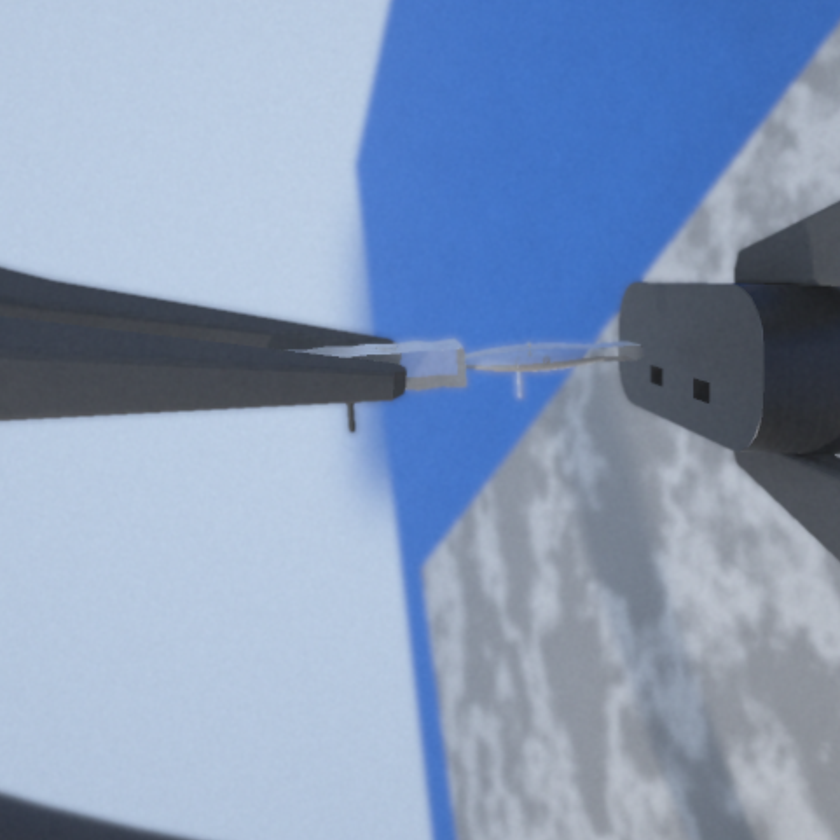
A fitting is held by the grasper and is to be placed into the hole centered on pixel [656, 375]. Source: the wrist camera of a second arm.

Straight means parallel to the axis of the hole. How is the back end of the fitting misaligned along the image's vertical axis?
Tilted down
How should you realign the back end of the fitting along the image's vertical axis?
Tilt it up
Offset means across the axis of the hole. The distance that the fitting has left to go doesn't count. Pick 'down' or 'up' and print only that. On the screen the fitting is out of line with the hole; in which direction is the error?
up
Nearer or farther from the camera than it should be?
nearer
